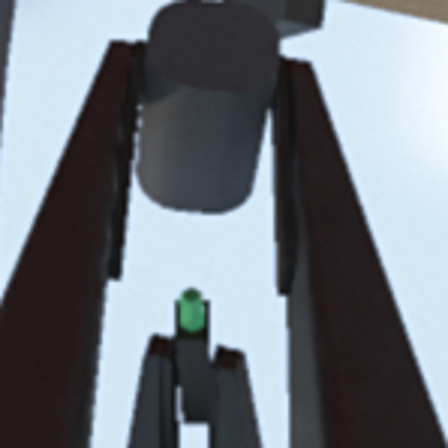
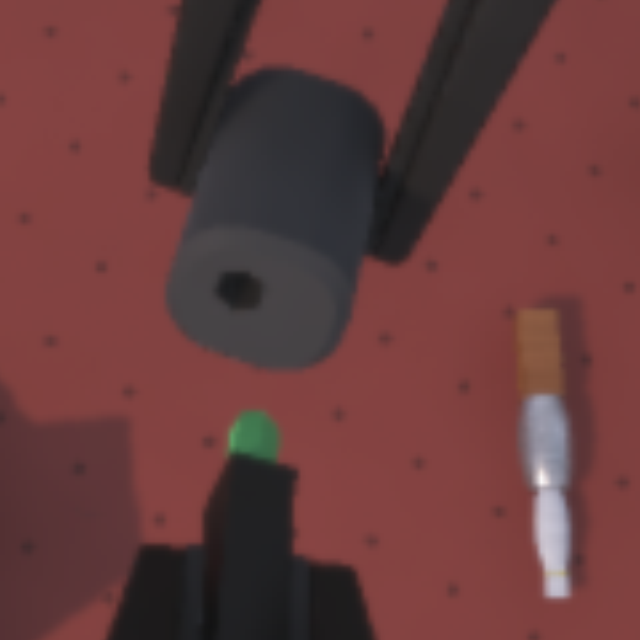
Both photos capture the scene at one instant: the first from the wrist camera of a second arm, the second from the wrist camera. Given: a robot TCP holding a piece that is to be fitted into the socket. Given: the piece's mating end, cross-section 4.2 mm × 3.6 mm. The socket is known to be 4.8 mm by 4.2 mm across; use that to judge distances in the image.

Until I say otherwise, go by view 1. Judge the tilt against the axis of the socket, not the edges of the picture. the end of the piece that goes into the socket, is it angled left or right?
left
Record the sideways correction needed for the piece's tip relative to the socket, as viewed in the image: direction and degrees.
Right, 6°
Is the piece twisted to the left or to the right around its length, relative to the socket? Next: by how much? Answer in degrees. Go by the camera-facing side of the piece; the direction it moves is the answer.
Hard to tell from this view: somewhere between 14 degrees left and 16 degrees right. I'd look again from closer, or from another side.
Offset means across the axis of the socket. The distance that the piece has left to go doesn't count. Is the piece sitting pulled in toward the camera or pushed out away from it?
Pulled in toward the camera, 5 mm.
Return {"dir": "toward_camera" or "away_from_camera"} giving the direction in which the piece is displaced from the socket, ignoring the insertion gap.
{"dir": "toward_camera"}
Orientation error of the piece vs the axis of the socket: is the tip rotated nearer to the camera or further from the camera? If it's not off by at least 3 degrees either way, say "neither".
neither
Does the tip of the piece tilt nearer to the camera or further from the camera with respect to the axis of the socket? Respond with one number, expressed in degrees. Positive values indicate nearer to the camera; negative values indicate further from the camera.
0
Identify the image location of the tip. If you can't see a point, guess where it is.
(191, 294)
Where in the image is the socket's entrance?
(181, 181)
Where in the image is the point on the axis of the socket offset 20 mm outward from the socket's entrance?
(171, 256)
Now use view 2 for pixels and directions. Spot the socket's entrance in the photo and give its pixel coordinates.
(240, 291)
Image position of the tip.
(255, 421)
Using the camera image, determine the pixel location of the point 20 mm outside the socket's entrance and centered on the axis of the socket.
(202, 438)
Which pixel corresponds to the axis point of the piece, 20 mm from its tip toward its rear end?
(240, 605)
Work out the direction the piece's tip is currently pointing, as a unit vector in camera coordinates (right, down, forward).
[-0.05, -0.57, 0.82]
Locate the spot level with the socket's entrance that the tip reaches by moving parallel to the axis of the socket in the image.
(294, 259)
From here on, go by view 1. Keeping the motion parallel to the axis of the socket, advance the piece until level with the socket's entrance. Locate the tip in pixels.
(203, 215)
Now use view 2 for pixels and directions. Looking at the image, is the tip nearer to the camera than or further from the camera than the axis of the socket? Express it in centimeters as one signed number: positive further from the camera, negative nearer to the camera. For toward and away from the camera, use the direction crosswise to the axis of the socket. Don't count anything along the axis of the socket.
-0.5
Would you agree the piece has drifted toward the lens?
Yes
